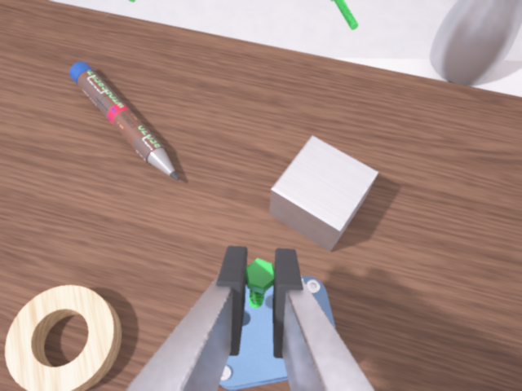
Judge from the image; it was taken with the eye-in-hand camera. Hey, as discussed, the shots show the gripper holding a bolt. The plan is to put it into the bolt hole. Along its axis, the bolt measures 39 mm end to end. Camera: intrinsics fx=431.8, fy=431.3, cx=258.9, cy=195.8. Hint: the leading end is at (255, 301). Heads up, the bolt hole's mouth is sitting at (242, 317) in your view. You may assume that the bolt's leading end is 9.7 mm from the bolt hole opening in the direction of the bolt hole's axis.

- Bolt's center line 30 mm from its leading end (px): (259, 280)
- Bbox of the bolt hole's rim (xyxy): [234, 309, 250, 326]
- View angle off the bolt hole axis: 11 deg
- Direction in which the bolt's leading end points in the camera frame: [-0.05, 0.45, 0.89]
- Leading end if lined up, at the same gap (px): (242, 312)
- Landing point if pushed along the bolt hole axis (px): (255, 306)
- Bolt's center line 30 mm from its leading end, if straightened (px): (256, 280)
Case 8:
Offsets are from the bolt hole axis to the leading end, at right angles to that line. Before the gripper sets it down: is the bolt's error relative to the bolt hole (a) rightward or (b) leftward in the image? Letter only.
a
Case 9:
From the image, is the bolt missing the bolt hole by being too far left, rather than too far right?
No
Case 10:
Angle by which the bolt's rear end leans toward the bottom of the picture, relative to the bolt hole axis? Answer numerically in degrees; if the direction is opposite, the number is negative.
0
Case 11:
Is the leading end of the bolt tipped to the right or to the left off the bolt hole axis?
Left
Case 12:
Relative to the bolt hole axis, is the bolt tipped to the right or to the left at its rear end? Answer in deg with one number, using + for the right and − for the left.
2
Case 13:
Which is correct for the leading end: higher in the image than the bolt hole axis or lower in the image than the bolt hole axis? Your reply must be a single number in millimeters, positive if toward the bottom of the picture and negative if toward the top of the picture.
-4.7
